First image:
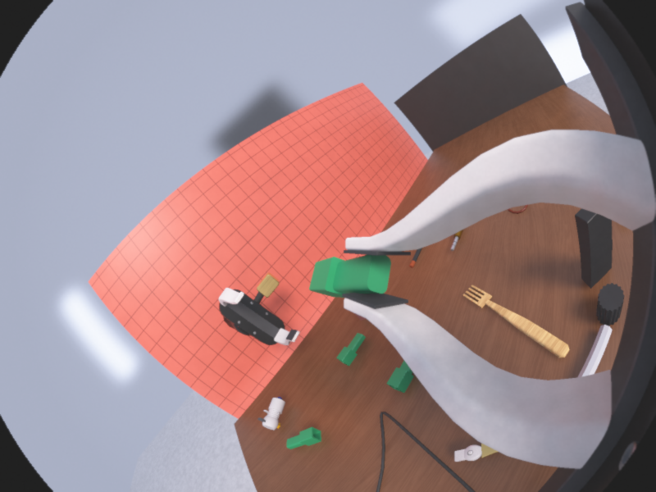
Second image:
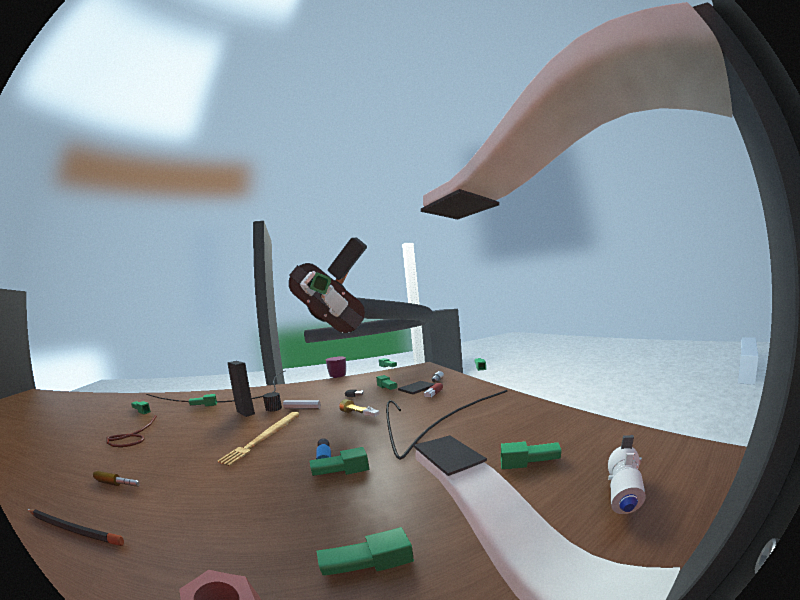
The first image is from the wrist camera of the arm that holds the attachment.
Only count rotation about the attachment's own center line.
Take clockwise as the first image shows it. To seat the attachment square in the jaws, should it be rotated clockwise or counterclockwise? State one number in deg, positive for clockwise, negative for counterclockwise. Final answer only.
-18.0
